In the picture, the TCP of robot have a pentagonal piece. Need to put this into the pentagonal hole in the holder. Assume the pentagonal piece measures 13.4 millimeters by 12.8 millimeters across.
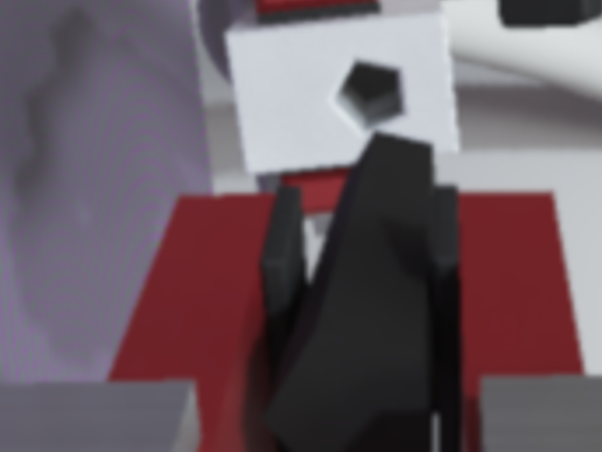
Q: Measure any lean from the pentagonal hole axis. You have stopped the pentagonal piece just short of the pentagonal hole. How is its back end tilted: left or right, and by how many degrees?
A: Left, 2°

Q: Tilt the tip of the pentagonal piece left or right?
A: Left

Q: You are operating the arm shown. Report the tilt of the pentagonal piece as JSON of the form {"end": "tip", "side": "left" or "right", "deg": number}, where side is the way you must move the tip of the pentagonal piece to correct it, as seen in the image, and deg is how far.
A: {"end": "tip", "side": "left", "deg": 2}

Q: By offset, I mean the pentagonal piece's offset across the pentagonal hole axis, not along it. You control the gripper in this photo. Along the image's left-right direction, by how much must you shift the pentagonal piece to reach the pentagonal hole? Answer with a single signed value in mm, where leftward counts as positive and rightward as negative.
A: +4.3 mm

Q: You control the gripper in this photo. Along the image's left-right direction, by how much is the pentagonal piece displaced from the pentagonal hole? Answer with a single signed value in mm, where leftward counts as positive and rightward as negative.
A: -4.3 mm

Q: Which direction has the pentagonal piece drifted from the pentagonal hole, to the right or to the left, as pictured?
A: It has drifted to the right.

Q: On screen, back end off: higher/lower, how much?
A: Higher, 2°

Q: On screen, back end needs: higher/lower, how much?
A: Lower, 2°
